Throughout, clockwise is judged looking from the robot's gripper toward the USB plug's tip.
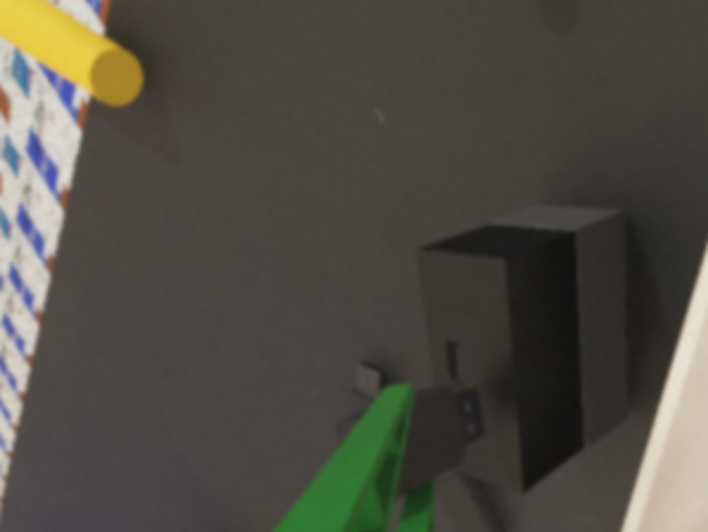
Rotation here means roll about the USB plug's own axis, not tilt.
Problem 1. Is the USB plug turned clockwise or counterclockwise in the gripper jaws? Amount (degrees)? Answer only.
Counterclockwise, 7°
